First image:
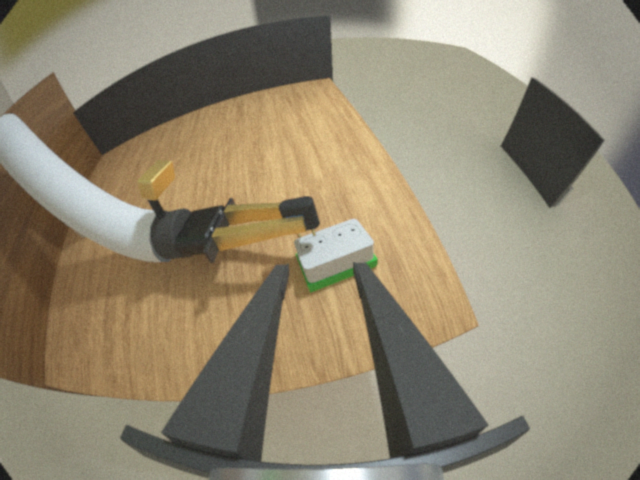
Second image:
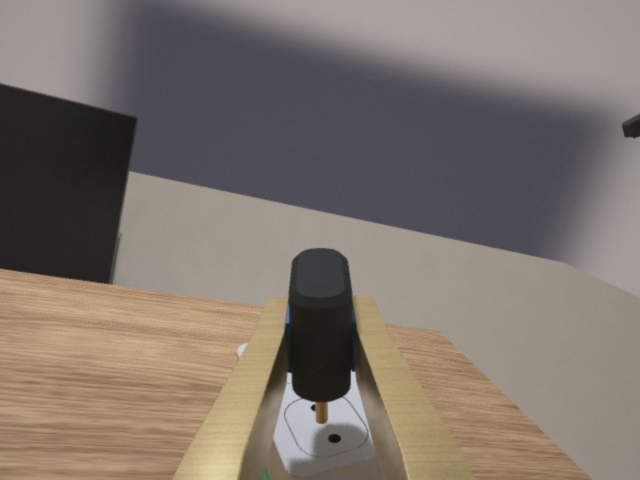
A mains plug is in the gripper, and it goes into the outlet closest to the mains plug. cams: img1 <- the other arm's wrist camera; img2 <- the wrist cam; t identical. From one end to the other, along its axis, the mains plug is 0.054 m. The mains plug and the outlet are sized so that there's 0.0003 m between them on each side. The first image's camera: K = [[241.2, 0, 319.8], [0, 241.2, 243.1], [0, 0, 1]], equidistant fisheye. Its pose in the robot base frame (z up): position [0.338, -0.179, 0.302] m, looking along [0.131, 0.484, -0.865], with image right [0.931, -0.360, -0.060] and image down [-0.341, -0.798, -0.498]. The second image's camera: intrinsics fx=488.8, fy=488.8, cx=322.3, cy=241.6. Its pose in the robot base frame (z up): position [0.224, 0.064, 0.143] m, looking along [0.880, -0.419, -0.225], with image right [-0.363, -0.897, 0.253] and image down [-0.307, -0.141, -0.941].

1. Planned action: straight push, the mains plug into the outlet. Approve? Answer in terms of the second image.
No. Tilt the mains plug's back end 3° farther from the camera, pivoting on its tip. Roll it 21° counterclockwise, as seen from its back end. Shift the mains plug 1.3 mm right and 5.7 mm farther from the camera. Then slide it straight in.
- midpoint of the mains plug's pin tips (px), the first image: (307, 236)
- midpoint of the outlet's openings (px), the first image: (313, 244)
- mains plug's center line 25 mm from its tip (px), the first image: (301, 221)
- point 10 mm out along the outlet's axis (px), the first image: (312, 238)
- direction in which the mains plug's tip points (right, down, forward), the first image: [0.22, 0.69, 0.69]
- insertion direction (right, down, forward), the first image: [0.16, 0.70, 0.69]
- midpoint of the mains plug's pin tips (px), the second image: (321, 402)
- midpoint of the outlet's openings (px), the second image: (325, 422)
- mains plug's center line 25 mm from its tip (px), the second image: (320, 345)
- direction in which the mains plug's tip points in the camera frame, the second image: [0.01, 0.92, 0.39]
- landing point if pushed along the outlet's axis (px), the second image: (321, 432)
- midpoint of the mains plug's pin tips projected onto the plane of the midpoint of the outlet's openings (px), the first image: (309, 244)
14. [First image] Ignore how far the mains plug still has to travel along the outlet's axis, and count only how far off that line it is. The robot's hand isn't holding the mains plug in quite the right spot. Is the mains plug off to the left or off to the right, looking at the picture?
It's off to the left.
